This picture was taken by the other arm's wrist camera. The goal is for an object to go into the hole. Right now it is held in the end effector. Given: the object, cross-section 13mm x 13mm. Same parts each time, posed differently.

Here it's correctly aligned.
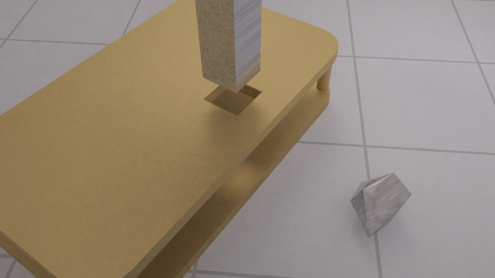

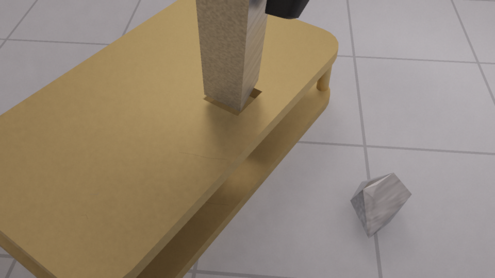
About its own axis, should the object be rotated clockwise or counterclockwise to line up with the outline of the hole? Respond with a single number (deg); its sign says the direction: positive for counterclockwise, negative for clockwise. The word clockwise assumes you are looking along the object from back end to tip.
-9

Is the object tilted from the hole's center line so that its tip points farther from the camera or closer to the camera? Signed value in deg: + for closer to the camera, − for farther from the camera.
-22

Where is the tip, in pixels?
(231, 87)

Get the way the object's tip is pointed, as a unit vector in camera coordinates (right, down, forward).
[-0.05, 0.36, 0.93]

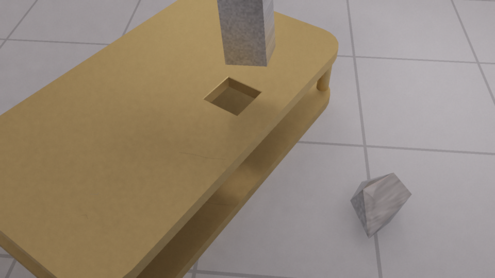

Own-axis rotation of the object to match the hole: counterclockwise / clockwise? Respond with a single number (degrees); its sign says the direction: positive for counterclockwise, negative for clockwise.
-21

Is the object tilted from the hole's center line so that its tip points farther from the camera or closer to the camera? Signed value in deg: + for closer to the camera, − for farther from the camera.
9

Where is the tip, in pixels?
(251, 55)

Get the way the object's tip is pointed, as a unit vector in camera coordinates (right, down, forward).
[0.09, 0.78, 0.62]

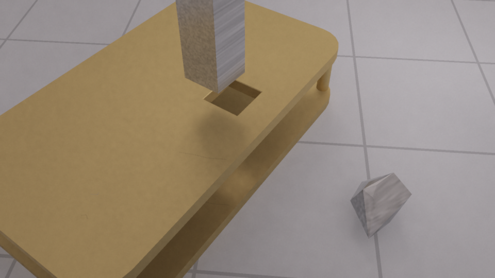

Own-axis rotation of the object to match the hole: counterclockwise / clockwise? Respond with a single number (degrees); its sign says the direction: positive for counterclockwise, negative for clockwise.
1

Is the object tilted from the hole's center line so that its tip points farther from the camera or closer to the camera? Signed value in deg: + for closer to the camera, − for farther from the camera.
2

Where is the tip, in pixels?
(215, 74)

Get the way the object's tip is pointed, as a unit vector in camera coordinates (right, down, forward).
[0.00, 0.71, 0.70]

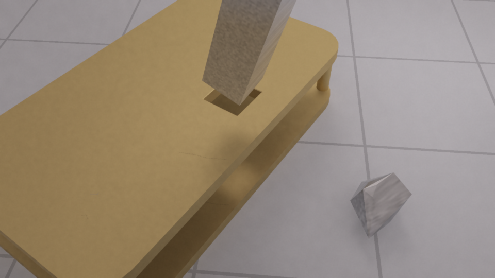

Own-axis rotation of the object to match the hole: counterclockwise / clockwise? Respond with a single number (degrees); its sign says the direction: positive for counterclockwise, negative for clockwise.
-5

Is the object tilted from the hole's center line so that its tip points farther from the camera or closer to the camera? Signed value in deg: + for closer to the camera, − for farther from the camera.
-12

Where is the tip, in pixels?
(232, 79)

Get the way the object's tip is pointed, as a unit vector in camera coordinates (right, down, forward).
[-0.24, 0.50, 0.83]

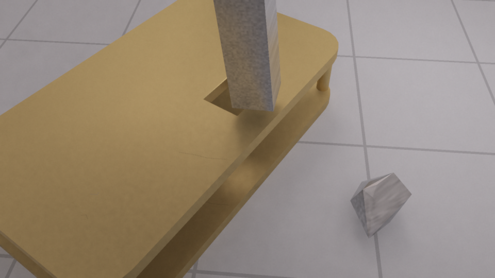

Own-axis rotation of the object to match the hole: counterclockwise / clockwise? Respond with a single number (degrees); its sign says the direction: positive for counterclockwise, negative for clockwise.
-22

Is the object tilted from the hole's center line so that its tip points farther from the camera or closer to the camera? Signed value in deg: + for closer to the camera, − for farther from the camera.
0

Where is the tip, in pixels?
(257, 95)

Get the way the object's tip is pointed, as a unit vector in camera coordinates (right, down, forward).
[0.10, 0.67, 0.74]

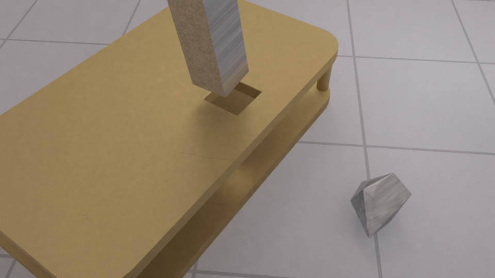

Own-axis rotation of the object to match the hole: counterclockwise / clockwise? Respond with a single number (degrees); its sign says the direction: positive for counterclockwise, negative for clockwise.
-1

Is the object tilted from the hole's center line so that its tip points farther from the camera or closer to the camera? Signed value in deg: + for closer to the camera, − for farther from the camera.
-3

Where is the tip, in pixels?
(220, 77)

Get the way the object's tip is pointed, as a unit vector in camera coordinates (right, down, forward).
[0.12, 0.63, 0.77]

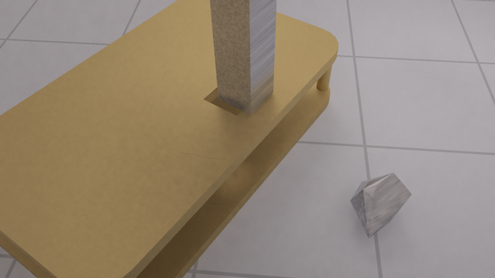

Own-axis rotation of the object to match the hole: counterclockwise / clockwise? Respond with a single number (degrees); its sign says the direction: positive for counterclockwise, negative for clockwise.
0

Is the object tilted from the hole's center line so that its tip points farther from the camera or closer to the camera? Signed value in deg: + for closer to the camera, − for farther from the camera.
-1

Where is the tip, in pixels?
(246, 95)

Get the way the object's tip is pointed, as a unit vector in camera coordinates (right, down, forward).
[0.02, 0.67, 0.74]
